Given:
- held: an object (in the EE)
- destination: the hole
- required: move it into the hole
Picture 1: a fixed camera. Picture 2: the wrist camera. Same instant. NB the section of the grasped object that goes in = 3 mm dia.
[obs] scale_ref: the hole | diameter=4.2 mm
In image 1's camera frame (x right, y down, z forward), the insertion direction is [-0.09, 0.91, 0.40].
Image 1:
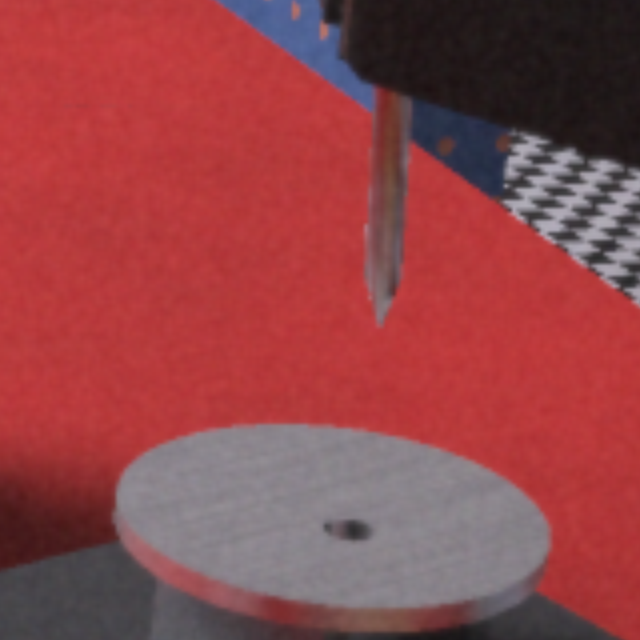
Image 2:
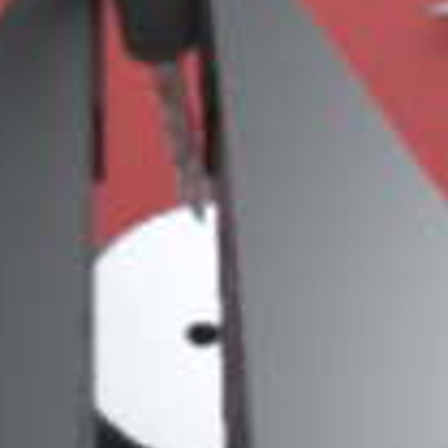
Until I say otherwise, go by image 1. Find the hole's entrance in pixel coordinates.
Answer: (349, 530)
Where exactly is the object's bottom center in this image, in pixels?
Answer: (380, 324)
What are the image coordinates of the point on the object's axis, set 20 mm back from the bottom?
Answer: (392, 105)
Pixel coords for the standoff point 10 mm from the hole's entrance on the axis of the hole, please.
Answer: (363, 419)
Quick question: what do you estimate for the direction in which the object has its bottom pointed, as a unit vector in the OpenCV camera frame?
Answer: [-0.01, 0.83, 0.56]
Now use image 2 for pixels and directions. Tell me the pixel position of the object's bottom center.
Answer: (202, 228)
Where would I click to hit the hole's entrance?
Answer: (202, 334)
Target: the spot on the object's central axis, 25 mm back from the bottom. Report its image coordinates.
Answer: (159, 34)
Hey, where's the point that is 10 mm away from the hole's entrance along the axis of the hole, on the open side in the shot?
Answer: (204, 277)
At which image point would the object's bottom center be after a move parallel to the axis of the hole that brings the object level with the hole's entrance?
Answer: (198, 337)
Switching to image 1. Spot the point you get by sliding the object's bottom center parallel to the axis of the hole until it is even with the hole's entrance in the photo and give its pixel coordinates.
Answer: (354, 532)
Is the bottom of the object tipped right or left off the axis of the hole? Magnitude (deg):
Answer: Right, 3°
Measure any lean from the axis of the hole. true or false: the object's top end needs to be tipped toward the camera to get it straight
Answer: false
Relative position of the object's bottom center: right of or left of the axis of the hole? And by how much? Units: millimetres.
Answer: Right, 0.5 mm
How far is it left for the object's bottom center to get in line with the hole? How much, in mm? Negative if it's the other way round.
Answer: 0.5
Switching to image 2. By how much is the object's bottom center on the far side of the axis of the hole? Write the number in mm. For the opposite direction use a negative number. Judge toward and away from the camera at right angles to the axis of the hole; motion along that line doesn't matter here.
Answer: -0.4
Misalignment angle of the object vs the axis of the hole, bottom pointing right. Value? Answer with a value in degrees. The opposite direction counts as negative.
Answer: 10
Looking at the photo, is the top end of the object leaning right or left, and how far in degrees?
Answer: Left, 10°
